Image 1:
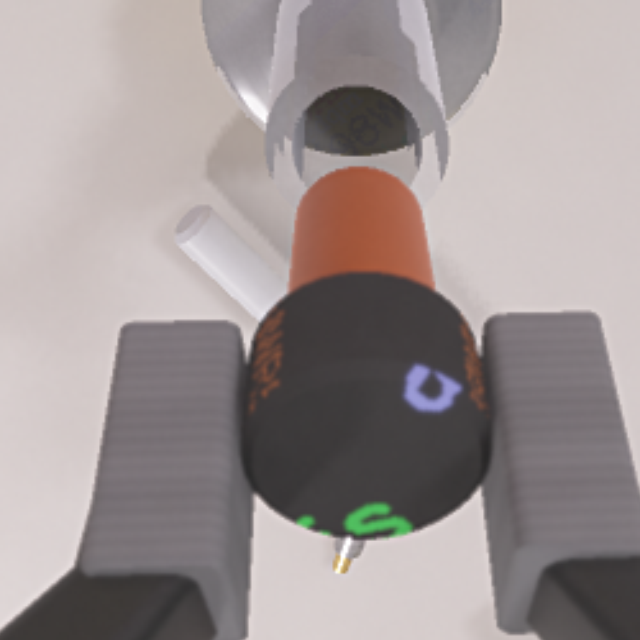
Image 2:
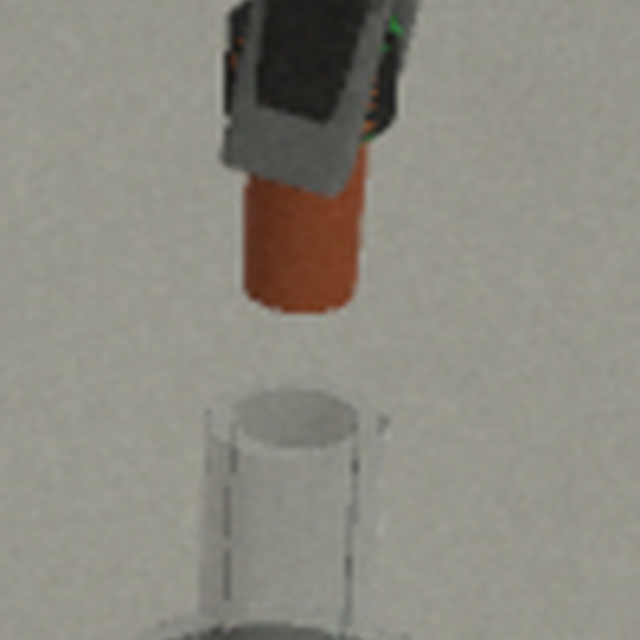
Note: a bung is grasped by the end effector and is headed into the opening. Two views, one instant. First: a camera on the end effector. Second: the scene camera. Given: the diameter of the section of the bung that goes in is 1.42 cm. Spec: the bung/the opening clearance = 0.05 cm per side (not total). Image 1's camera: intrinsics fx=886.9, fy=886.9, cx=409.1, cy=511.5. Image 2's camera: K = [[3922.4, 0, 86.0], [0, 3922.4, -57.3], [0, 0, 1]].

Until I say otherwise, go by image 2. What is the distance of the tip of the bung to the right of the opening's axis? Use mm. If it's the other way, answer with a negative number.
-0.5
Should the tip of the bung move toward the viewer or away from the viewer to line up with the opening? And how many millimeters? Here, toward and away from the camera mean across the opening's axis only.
0.1 mm toward
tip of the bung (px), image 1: (359, 227)
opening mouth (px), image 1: (357, 151)
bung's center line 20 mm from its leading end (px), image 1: (363, 349)
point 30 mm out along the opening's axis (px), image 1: (362, 305)
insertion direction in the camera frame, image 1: [-0.05, -0.75, 0.66]
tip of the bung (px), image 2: (299, 288)
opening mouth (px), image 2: (296, 418)
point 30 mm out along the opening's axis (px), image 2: (308, 189)
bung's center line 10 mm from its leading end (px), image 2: (303, 211)
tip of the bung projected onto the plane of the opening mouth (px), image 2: (292, 417)
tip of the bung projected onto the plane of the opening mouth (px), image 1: (357, 147)
